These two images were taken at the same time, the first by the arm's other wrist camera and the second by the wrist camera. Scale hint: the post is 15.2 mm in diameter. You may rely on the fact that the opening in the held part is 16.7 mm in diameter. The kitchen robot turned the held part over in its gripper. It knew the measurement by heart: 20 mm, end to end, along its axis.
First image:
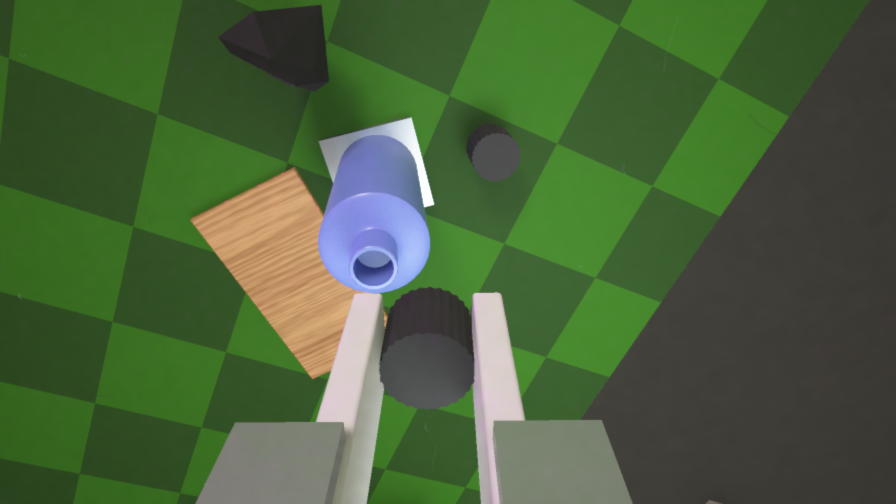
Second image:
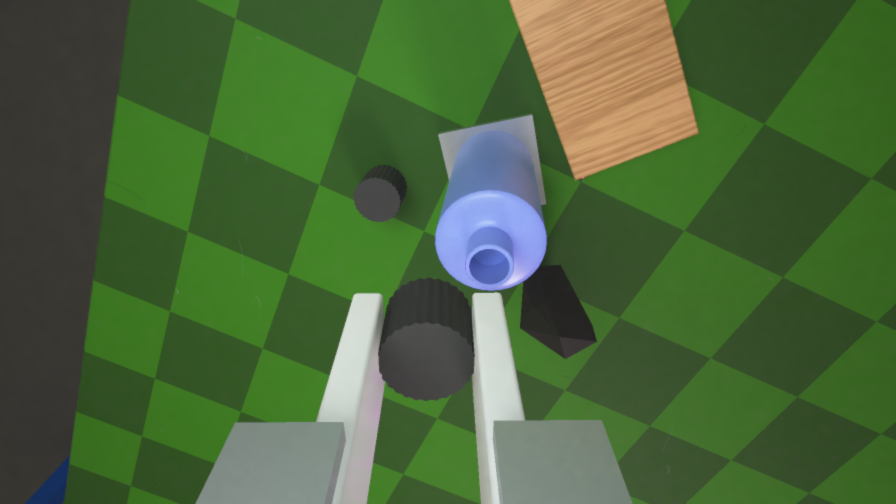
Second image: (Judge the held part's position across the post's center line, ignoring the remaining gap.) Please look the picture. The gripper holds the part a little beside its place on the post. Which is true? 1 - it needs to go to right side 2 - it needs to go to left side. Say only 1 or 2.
1
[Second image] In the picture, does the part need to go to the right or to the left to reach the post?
It needs to go to the right.
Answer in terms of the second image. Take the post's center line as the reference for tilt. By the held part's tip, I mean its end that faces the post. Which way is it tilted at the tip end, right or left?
left
